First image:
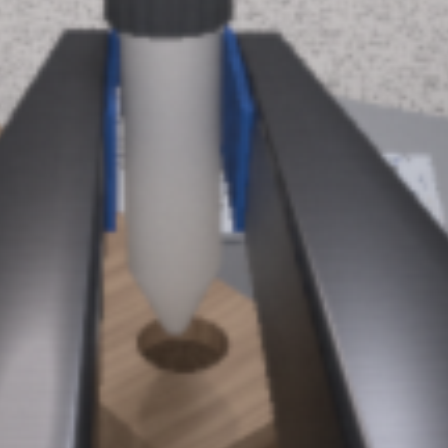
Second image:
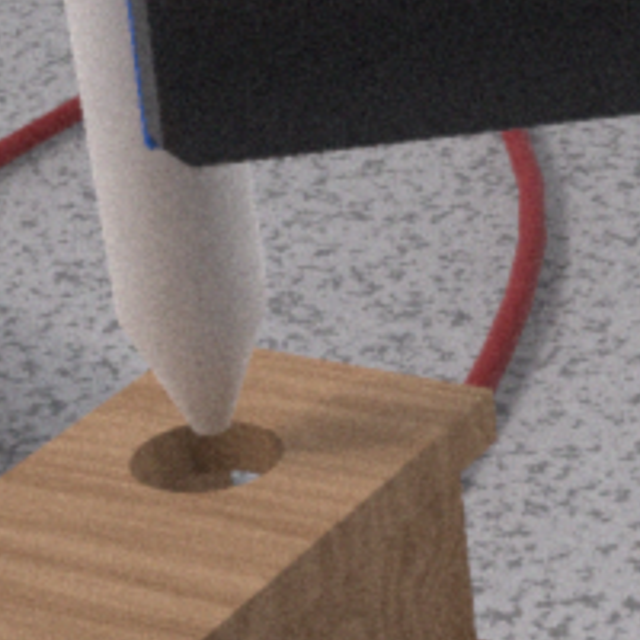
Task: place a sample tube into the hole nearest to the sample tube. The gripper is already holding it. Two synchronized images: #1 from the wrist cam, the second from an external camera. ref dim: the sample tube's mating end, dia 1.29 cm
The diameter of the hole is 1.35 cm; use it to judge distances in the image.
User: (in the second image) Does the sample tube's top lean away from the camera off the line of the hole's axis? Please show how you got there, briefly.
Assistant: If it were straight, the sample tube would be seen about 64° from end-on
It's seen about 61° from end-on
Its top leans 64 - 61 = 3° toward the camera, so its bottom points away from the camera
Answer: no
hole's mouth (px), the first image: (182, 343)
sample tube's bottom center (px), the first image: (175, 328)
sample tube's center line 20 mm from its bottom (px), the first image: (173, 210)
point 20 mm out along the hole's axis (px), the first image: (189, 231)
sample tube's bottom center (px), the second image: (211, 425)
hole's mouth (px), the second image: (206, 455)
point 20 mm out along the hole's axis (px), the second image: (180, 241)
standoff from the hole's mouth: 3.3 mm
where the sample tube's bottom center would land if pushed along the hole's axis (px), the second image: (215, 460)
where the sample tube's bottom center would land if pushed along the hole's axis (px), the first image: (174, 345)
